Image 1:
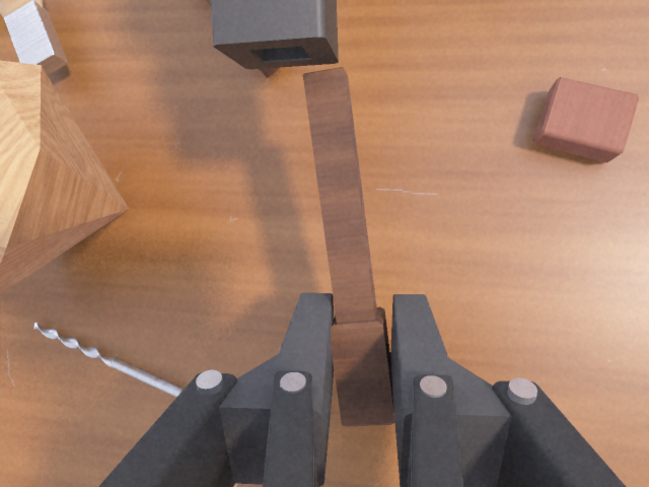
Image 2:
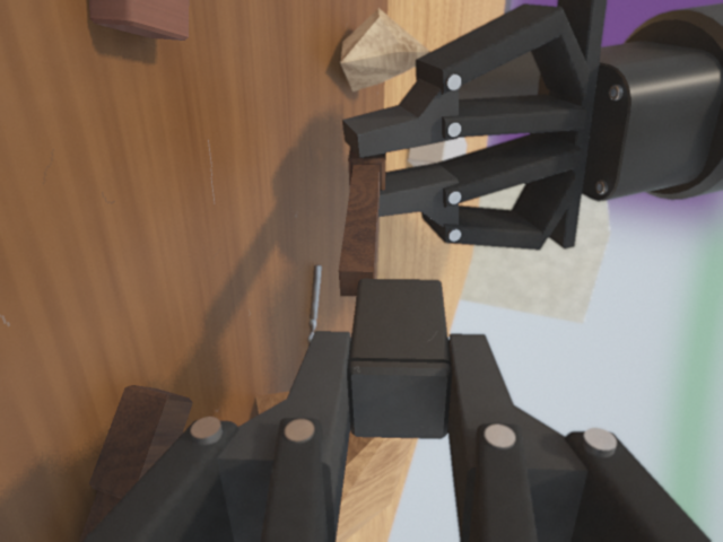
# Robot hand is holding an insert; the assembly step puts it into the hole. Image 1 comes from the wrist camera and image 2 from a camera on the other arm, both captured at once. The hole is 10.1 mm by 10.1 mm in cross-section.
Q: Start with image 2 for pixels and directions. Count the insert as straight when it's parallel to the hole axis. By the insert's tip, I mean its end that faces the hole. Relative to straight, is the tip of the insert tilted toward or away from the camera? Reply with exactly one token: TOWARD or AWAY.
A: AWAY
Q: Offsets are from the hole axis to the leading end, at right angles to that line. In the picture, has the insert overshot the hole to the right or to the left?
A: It has overshot to the left.
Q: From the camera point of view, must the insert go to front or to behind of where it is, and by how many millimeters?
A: To behind, 6.6 mm
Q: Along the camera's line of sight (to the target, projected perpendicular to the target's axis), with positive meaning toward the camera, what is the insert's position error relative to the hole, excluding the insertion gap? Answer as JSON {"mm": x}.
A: {"mm": 6.6}
